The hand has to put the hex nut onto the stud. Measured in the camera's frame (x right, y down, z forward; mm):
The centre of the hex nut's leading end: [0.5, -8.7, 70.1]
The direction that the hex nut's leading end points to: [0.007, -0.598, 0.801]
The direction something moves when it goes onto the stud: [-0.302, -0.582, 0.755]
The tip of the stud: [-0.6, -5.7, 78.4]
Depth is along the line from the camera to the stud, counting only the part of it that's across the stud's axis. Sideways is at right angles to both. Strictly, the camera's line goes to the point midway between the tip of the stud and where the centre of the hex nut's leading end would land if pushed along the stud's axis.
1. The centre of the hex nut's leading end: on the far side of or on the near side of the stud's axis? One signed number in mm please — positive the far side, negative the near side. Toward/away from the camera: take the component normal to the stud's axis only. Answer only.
-6.8
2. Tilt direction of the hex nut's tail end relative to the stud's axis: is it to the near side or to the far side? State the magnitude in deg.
9° to the near side
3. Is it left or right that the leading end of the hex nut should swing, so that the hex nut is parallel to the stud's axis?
left
